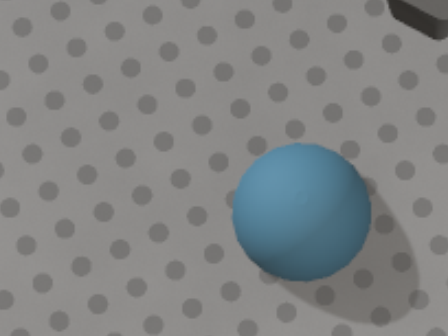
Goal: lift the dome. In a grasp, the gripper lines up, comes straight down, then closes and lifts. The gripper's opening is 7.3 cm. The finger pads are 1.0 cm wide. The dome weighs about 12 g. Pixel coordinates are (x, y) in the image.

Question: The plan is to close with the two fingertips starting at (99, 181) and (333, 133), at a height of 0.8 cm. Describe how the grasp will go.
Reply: A finger catches its edge, and pushes it aside.
